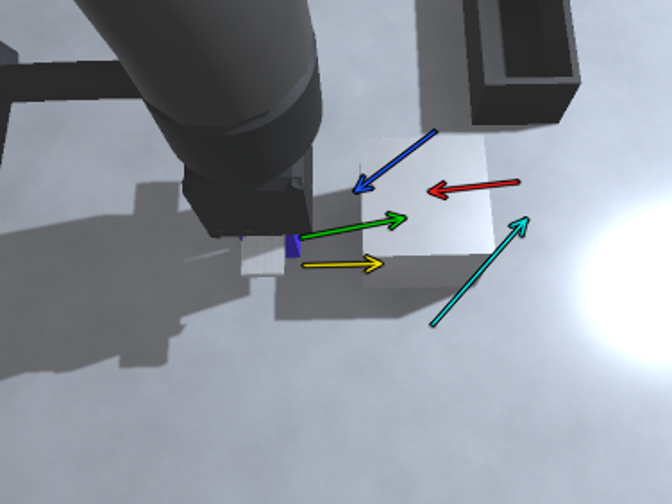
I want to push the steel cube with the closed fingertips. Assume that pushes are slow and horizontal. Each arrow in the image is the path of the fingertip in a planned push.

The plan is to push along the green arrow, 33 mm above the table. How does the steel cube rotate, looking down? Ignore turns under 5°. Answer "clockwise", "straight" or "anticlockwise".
straight
